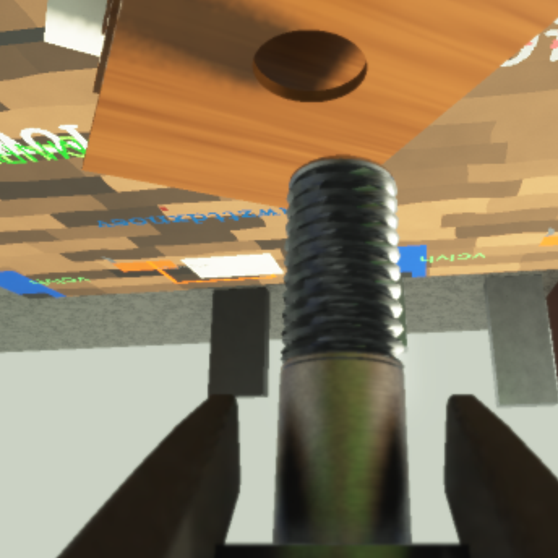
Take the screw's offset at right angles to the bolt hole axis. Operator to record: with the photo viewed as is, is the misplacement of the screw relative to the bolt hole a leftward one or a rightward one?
Rightward
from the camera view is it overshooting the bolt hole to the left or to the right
to the right
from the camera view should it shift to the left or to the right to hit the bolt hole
to the left
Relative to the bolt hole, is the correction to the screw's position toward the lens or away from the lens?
Toward the lens
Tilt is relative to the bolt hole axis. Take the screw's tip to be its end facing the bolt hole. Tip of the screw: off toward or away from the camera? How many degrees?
Away, 6°
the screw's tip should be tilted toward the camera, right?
yes
